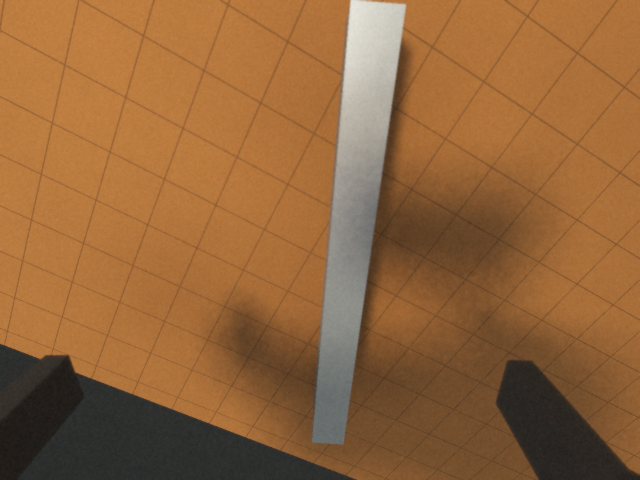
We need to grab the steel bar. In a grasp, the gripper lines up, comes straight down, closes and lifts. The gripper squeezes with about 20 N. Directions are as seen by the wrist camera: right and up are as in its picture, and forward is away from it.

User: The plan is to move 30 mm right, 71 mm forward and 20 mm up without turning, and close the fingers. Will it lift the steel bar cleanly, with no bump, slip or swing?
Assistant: Yes

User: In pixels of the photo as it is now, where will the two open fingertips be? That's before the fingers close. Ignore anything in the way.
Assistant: (249, 273) and (481, 275)

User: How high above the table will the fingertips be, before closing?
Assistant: 15 mm

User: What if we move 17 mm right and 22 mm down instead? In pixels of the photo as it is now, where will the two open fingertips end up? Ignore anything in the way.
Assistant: (143, 460) and (568, 468)

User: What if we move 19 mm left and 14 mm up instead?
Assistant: (5, 323) and (427, 328)
